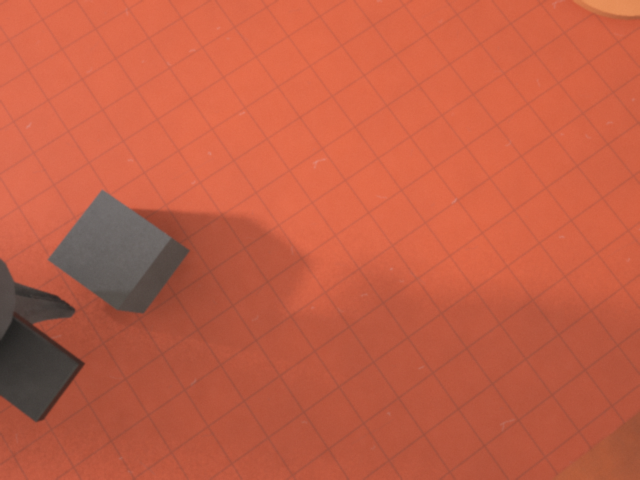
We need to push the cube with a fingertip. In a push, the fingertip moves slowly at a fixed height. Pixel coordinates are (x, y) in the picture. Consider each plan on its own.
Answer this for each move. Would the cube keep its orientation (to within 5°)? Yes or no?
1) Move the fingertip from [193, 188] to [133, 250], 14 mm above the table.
Yes
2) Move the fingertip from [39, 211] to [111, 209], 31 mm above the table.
No
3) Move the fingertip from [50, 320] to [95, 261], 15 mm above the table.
No
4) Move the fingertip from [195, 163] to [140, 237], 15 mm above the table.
Yes
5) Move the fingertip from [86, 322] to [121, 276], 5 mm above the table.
Yes
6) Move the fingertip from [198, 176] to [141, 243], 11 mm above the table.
Yes
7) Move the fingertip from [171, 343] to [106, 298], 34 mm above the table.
No
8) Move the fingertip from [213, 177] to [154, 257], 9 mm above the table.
No
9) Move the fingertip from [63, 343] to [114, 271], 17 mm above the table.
Yes
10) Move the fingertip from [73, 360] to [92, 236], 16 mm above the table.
No
